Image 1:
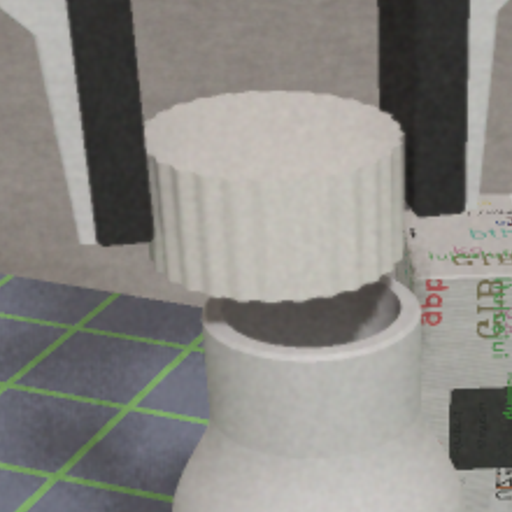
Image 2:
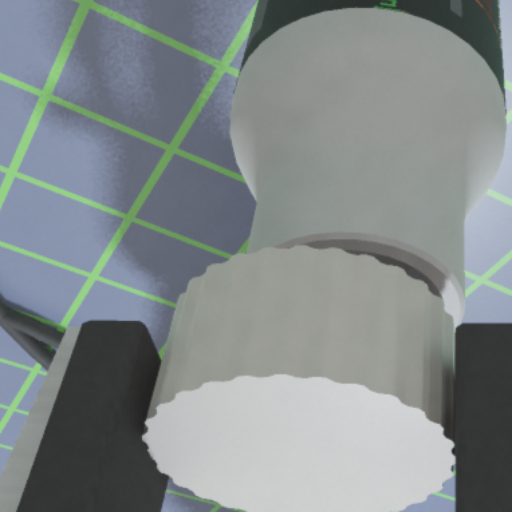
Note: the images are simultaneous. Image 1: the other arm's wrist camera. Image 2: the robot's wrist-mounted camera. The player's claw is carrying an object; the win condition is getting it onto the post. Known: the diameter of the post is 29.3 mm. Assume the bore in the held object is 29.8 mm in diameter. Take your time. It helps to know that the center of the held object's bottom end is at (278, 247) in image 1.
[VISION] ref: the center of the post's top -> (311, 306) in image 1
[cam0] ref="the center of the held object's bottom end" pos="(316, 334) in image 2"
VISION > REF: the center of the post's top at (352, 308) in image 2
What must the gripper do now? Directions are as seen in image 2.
Move the object 4.1 mm to the right and 3.9 mm further from the camera. Then push it straight on.
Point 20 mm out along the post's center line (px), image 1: (305, 163)
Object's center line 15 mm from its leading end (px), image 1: (272, 138)
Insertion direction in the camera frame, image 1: [-0.03, 0.83, 0.55]
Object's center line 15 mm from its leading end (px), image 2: (301, 450)
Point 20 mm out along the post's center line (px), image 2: (338, 453)
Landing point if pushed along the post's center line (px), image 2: (322, 287)
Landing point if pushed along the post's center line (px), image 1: (280, 295)
